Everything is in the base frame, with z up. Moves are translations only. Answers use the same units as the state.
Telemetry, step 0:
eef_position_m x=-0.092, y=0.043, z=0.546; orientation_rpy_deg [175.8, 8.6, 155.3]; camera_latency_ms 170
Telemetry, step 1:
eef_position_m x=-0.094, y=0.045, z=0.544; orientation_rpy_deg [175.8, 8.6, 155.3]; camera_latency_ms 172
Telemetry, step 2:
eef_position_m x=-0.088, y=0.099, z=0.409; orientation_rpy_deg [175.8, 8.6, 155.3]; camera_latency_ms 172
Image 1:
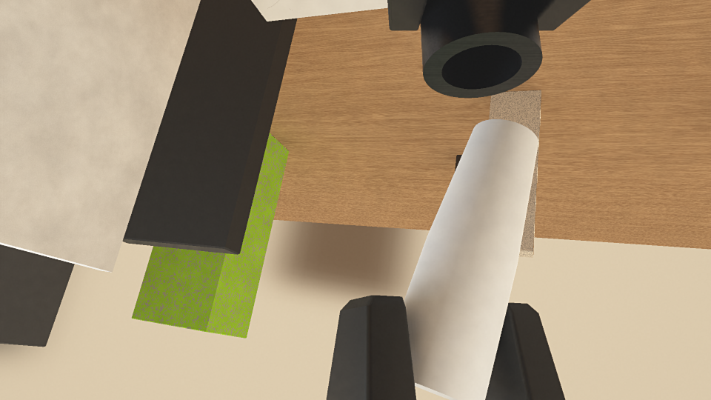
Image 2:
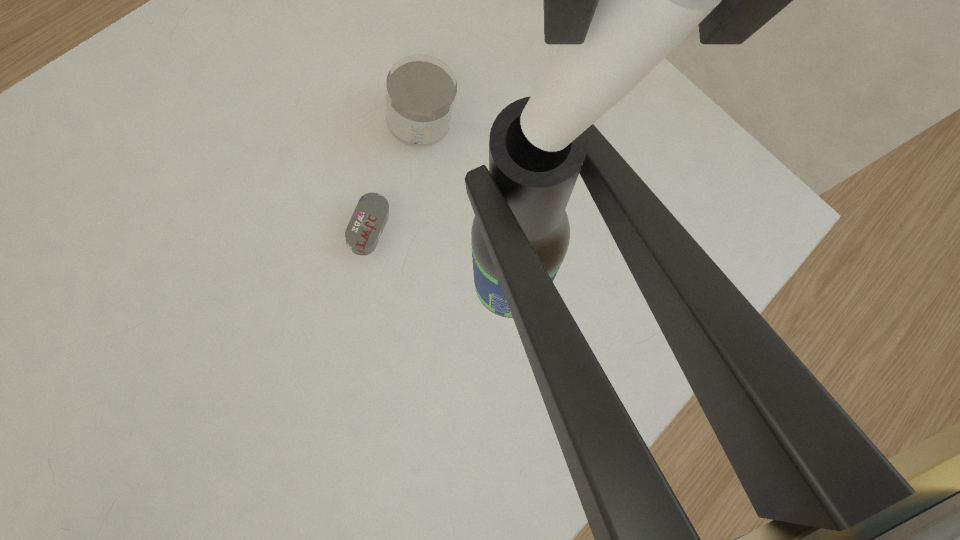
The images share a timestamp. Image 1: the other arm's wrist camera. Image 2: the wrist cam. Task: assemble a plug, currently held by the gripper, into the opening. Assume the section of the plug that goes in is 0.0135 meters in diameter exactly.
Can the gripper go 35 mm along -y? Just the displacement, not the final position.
x=0.000, y=-0.035, z=0.000

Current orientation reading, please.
[175.8, 8.6, 155.3]
